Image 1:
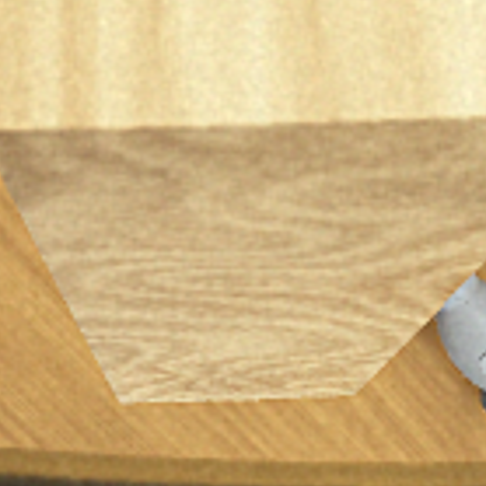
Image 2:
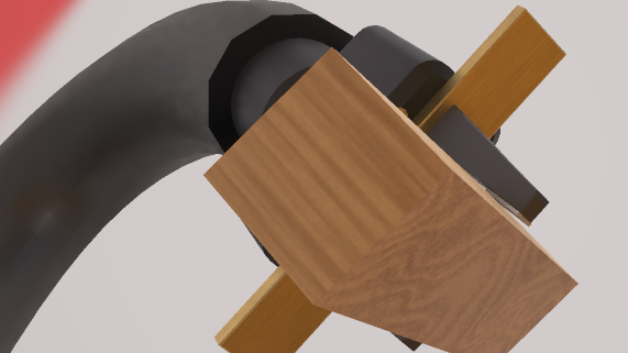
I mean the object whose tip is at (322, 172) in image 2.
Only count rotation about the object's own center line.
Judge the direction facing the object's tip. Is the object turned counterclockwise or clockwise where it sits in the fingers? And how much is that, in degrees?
Clockwise, 4°
